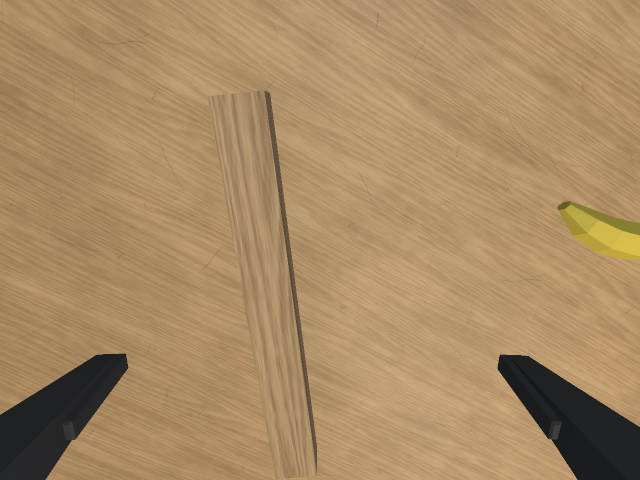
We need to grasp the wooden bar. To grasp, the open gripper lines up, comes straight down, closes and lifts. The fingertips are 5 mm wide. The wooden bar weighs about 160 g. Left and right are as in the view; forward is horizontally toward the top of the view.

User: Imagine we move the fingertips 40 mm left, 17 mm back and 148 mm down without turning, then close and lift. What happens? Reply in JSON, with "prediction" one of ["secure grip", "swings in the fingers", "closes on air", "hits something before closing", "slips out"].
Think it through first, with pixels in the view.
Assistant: Open fingertips: [173, 249] and [334, 250]
Their height above the table: 16 mm
Way in: clear.
The fingers overlap it by 14 mm from their tips.
Width at the pads: 32 mm
Once gripped, the pads press on it about 10° from head-on.
Weight: about 160 g
Center of mass: [273, 306], 42 mm horizontally from the middle of where it's gripped
The pads can hold that.
Answer: {"prediction": "secure grip"}
